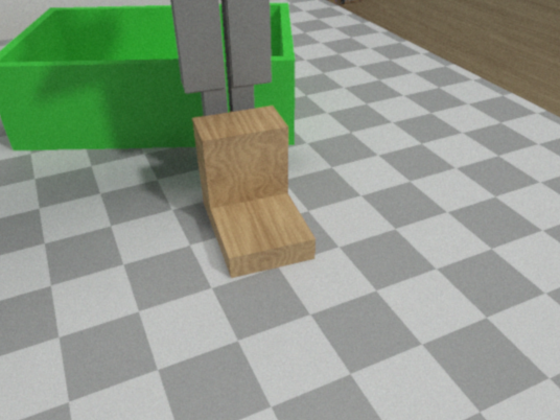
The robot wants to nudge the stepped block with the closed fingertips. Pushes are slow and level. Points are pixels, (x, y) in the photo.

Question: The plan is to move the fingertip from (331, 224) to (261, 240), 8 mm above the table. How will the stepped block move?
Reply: It slides, and turns clockwise by about 45° (seen from above).

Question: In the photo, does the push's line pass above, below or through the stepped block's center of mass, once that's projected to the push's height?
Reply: Below it

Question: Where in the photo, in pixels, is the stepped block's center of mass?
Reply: (247, 185)

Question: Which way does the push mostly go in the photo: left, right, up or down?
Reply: left
